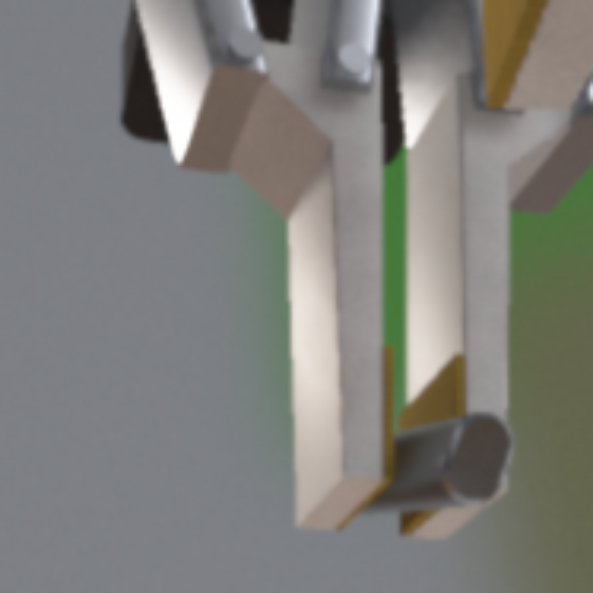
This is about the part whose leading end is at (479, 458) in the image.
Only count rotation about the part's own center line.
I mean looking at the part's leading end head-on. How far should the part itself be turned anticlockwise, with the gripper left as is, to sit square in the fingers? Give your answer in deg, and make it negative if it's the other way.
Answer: 15
